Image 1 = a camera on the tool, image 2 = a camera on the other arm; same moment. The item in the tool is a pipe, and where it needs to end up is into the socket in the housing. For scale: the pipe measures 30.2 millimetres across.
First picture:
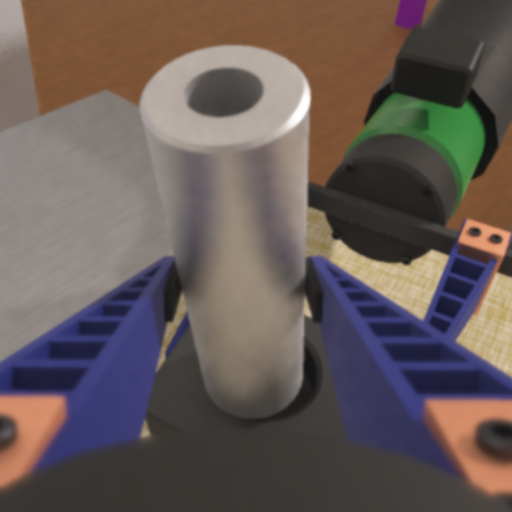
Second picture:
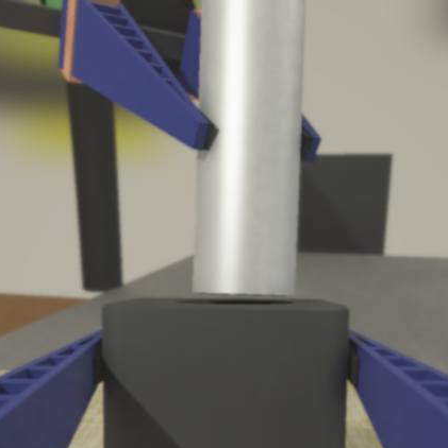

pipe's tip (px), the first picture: (252, 371)
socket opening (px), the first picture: (266, 369)
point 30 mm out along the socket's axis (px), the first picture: (266, 313)
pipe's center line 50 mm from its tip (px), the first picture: (242, 272)
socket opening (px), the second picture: (234, 301)
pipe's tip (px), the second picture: (243, 294)
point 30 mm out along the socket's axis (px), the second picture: (235, 197)
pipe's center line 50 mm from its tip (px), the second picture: (249, 124)
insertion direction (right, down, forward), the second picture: [-0.01, 1.00, 0.08]
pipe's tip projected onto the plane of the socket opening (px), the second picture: (243, 301)
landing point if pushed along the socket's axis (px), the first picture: (252, 374)
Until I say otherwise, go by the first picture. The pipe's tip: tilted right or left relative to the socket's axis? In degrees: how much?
right, 2°
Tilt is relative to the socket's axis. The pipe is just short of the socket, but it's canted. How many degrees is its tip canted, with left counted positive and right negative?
-2°
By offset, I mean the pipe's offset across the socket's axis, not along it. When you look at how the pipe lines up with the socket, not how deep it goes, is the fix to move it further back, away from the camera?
Yes
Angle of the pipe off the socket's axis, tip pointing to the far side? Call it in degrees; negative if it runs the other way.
+1
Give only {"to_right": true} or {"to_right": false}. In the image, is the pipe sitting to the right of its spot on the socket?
{"to_right": false}
